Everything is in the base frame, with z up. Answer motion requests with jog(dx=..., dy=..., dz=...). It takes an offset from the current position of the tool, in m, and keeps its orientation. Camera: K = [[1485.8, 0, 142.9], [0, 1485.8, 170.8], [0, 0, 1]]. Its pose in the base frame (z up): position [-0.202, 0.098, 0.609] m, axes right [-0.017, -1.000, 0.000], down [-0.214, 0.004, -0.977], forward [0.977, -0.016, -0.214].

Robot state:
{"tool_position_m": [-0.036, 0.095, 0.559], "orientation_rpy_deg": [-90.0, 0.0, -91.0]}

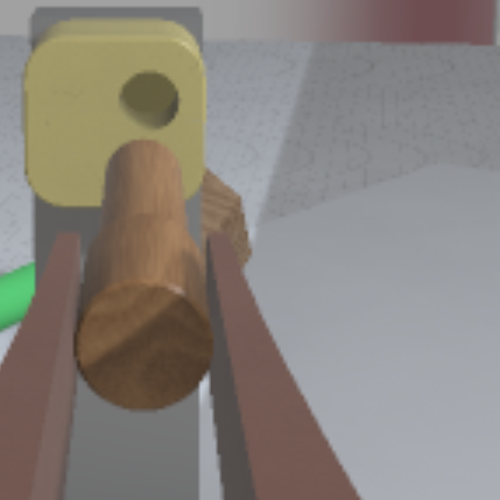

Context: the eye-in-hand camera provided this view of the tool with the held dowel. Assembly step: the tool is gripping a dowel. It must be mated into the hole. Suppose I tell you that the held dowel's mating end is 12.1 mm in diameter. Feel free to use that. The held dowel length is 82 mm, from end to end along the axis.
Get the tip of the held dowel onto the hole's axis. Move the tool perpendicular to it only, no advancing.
jog(dx=0.000, dy=-0.001, dz=0.000)
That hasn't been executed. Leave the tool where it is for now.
jog(dx=0.000, dy=0.000, dz=0.000)
